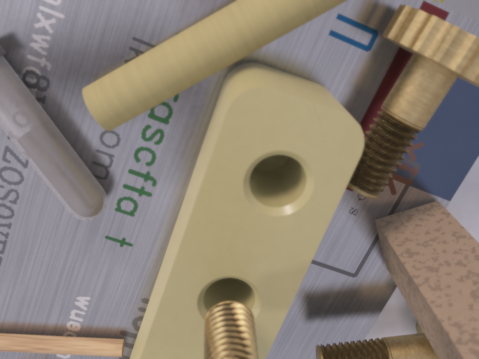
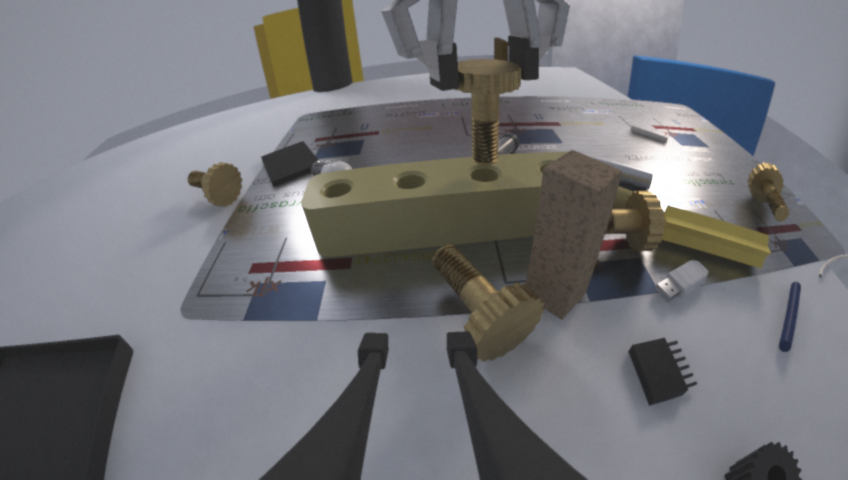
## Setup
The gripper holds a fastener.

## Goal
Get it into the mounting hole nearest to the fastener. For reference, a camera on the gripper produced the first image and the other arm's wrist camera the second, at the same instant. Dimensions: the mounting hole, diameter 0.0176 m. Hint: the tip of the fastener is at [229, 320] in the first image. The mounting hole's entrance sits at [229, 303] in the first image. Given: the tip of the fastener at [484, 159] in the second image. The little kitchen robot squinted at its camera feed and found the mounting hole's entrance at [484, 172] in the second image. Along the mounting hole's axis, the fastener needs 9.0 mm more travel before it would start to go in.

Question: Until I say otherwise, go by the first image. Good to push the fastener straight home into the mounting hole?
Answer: Yes. It's lined up and straight, so push it straight in.

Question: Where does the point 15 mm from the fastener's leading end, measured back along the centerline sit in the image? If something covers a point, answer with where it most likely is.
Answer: [230, 353]

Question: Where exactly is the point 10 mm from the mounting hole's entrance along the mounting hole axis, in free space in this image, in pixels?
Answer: [230, 322]

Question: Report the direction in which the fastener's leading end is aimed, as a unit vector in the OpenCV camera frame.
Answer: [-0.05, -0.39, 0.92]

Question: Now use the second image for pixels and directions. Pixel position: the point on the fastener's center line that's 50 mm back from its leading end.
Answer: [485, 79]

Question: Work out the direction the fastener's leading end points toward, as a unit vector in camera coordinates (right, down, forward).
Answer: [0.08, 0.76, 0.65]

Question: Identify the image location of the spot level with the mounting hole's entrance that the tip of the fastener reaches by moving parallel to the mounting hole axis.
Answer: [484, 172]

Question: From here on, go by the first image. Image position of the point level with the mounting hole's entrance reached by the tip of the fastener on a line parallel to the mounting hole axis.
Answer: [228, 302]
